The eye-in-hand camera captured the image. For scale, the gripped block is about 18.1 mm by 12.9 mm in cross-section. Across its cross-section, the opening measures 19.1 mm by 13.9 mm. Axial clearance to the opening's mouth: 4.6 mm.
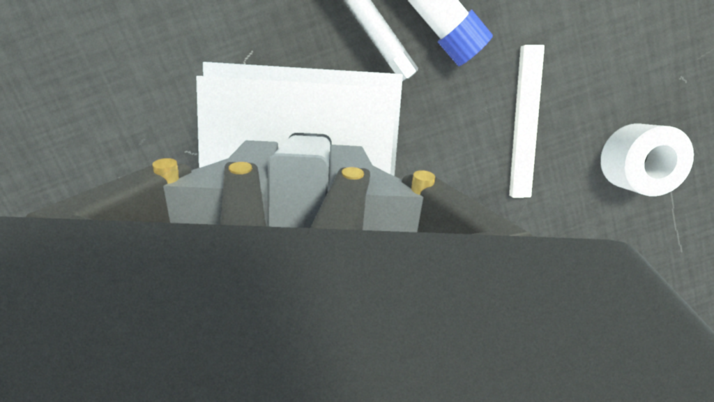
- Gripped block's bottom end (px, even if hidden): (308, 165)
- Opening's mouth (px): (309, 163)
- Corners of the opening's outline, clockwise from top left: (287, 131), (332, 134), (329, 193), (286, 191)
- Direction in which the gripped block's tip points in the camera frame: [-0.05, -0.24, 0.97]
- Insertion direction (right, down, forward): [-0.05, -0.24, 0.97]
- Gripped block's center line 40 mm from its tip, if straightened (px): (298, 194)
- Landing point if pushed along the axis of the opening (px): (309, 163)
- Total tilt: 0°
